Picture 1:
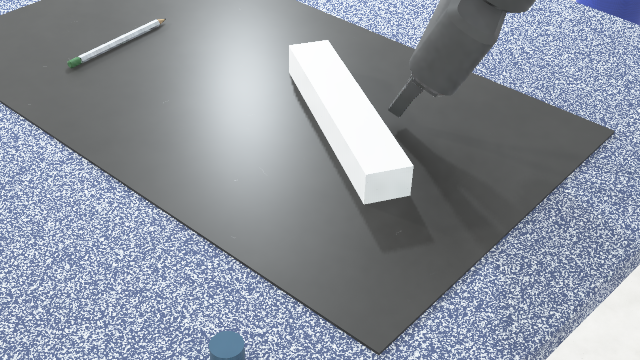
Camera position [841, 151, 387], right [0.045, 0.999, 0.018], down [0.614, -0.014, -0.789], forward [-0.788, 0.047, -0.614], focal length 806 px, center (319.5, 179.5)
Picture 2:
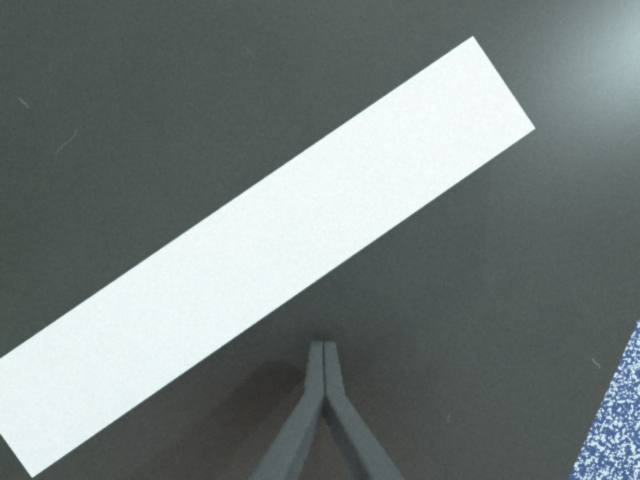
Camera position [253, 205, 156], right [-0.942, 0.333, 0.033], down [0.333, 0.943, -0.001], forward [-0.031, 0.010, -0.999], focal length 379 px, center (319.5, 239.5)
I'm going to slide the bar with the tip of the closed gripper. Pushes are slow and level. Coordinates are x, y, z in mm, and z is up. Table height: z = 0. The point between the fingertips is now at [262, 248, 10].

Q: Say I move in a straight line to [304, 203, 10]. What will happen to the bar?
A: It slides, and turns clockwise by about 20° (seen from above).

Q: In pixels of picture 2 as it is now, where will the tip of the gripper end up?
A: [178, 278]

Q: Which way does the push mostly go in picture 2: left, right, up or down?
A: left

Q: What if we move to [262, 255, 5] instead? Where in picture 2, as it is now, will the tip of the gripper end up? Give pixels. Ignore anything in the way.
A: [327, 365]

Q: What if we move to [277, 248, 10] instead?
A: [287, 366]

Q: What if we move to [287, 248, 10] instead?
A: [262, 375]
